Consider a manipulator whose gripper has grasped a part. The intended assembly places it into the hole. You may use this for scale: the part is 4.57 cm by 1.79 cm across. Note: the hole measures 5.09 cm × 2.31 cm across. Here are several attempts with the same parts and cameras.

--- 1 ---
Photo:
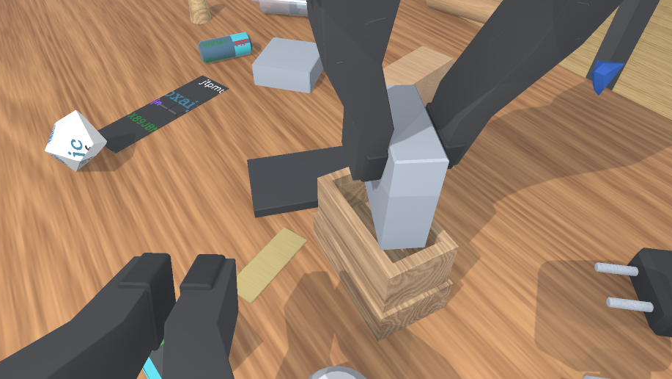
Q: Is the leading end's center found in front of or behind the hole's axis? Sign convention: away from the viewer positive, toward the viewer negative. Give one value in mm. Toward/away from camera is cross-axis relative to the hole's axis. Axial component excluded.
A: 1

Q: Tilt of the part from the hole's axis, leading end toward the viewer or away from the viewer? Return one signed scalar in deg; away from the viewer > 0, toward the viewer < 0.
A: -0.9

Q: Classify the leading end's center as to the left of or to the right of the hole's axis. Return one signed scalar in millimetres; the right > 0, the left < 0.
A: 3

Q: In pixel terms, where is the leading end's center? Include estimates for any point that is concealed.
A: x=390, y=206

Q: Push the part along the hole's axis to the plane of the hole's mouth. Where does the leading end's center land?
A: x=390, y=207

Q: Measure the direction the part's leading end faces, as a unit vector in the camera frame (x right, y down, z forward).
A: [-0.02, 0.72, 0.69]

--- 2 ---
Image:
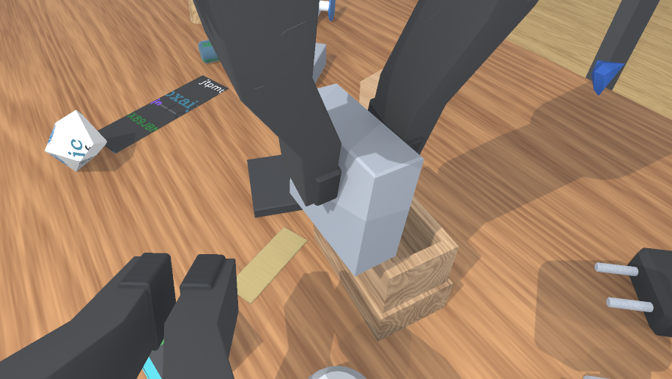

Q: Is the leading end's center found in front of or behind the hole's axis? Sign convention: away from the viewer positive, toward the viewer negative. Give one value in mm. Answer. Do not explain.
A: -21

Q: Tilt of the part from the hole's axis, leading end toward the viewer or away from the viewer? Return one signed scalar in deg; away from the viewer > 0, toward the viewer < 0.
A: -2.5

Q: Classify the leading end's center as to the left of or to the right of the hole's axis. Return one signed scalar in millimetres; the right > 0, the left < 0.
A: -17

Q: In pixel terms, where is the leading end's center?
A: x=339, y=223

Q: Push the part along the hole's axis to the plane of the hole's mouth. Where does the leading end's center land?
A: x=338, y=243

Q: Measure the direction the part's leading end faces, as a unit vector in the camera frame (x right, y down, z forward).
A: [-0.08, 0.73, 0.67]

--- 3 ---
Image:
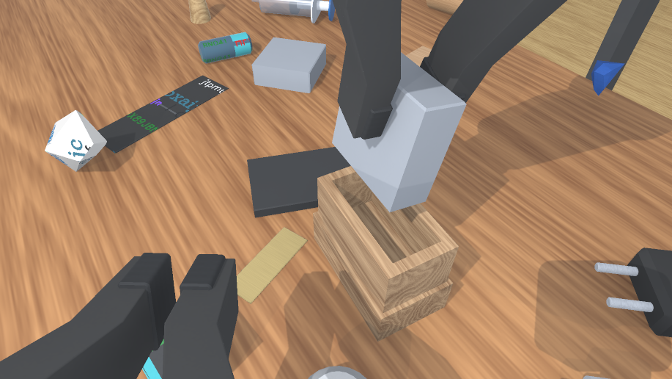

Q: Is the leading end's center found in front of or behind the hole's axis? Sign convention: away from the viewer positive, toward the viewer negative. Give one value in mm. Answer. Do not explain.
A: 8

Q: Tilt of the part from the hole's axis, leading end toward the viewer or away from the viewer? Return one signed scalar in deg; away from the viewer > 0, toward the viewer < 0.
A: -5.1

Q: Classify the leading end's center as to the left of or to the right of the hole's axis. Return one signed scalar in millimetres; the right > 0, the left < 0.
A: -5

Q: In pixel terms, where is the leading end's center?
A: x=375, y=171

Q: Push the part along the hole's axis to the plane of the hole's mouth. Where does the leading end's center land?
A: x=373, y=194

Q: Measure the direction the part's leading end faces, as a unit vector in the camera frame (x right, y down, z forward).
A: [-0.16, 0.75, 0.65]

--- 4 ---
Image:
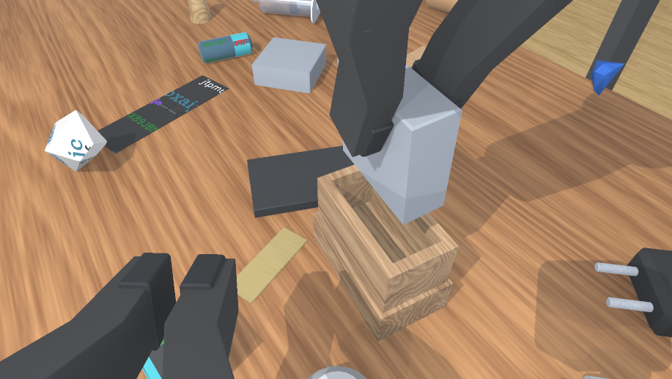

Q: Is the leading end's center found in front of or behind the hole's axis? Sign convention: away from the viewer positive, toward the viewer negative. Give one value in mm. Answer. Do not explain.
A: 1

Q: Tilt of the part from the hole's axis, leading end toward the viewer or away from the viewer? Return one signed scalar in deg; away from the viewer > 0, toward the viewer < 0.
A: 3.7

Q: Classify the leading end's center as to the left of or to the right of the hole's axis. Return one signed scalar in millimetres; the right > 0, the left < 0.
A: 1

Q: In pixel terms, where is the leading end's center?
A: x=389, y=177

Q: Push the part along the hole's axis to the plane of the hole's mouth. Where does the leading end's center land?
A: x=385, y=207

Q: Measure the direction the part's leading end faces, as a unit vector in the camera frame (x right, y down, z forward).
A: [0.07, 0.67, 0.74]

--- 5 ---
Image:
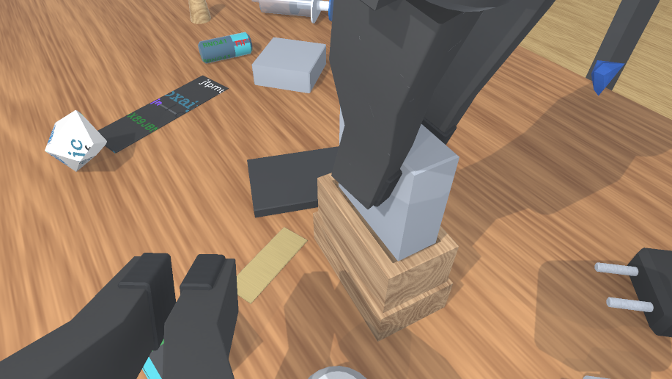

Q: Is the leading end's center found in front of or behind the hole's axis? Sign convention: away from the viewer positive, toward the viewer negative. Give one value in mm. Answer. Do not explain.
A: -4

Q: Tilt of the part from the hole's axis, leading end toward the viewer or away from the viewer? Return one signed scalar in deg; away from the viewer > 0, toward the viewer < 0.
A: 0.0

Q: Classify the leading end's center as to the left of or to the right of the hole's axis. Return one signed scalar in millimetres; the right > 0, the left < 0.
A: 1

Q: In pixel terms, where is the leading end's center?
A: x=383, y=213

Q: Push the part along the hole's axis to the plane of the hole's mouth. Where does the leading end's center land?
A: x=383, y=216

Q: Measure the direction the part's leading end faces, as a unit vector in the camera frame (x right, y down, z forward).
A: [0.00, 0.71, 0.70]

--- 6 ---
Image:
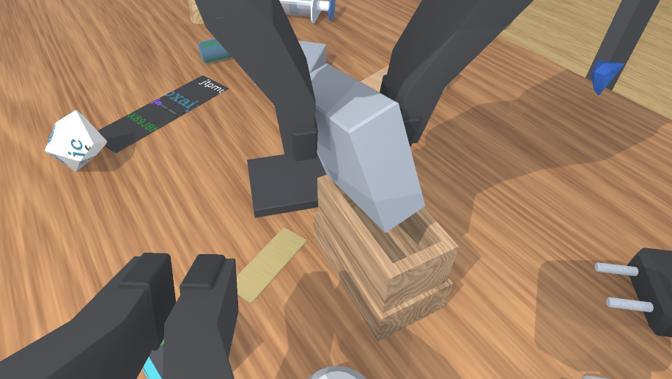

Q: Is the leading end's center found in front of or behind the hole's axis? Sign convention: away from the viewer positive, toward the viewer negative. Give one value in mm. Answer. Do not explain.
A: -5

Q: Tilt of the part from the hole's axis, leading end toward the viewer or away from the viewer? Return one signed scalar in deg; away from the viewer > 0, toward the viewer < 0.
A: -0.4

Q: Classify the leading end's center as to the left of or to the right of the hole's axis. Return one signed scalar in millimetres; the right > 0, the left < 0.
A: -5

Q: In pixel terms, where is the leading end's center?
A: x=372, y=190

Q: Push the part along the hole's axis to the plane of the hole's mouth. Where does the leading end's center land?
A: x=369, y=215

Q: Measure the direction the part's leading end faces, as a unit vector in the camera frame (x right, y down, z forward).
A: [0.32, 0.72, 0.62]
